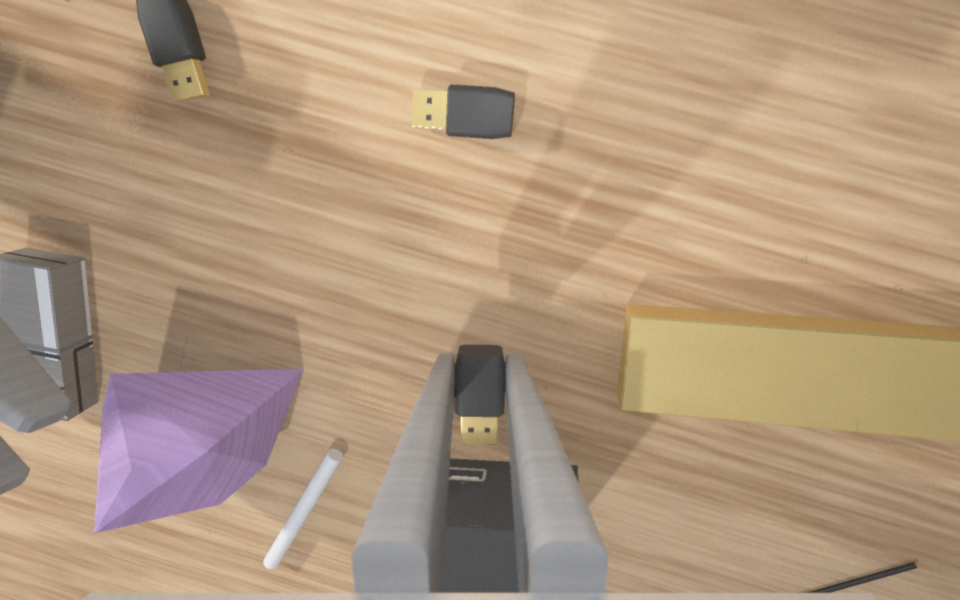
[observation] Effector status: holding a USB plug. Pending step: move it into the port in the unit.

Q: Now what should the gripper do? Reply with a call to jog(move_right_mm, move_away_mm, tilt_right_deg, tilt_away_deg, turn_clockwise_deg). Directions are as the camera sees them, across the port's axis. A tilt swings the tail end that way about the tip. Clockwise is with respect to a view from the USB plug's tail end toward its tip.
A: jog(-5.1, 1.6, -2, 1, 8)
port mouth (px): [465, 474]
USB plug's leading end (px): [478, 441]
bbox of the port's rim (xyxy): [446, 469, 483, 479]
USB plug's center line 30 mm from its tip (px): [480, 359]
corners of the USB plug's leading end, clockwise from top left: [461, 437], [496, 437], [497, 445], [460, 444]
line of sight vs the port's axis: 55 deg
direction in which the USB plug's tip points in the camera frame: [-0.02, 0.95, 0.32]
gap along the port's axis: 13.7 mm
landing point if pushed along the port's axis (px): [480, 476]
